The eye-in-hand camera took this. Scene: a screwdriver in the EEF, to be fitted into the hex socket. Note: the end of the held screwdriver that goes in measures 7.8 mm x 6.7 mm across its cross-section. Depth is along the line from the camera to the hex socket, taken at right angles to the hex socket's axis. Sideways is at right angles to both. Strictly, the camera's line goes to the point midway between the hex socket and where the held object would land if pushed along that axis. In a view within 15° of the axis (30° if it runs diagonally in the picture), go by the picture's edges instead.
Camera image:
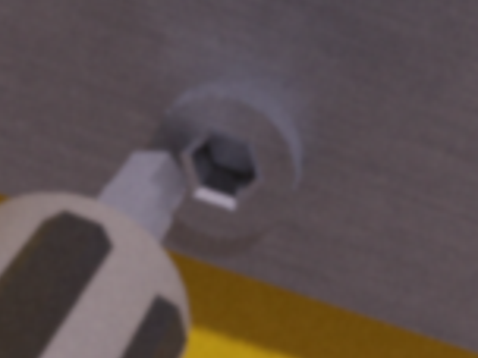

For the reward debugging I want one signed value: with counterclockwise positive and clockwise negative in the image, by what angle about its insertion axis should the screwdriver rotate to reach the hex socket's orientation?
-19°

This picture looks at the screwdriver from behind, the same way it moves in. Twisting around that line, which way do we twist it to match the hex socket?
Clockwise.

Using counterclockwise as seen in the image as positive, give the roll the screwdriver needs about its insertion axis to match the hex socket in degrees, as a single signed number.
-19

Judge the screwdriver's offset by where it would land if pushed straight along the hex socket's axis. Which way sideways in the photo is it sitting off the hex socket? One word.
left

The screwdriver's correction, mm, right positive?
5.7 mm

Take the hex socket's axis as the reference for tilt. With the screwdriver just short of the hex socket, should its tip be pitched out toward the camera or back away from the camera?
Out toward the camera

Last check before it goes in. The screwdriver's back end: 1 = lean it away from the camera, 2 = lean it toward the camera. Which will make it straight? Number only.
1

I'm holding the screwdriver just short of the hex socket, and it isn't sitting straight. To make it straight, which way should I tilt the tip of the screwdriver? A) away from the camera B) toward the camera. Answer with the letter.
B
